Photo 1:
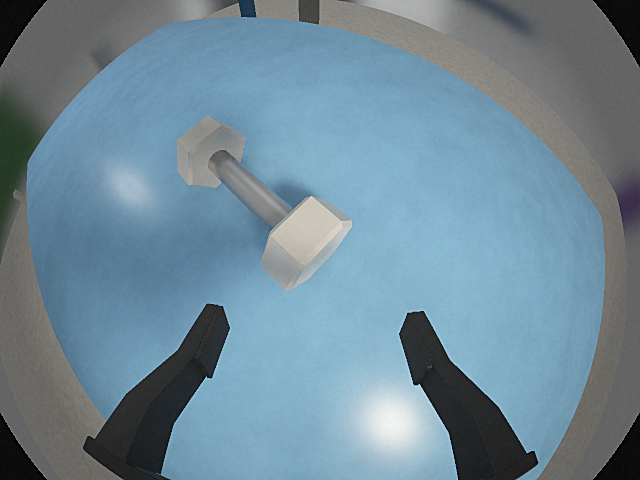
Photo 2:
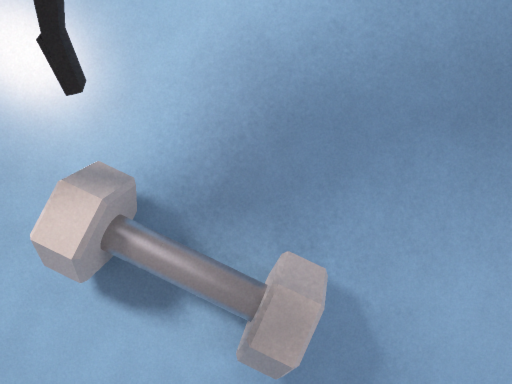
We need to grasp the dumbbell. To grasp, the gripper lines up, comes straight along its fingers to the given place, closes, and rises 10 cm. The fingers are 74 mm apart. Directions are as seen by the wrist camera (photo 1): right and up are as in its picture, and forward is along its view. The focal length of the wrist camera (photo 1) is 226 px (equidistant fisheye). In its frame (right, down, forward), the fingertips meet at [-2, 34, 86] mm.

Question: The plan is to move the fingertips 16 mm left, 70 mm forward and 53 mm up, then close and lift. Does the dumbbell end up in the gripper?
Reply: No.

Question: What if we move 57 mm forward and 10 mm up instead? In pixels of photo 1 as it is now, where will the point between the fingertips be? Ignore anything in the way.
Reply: [316, 277]

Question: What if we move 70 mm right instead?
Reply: [465, 312]
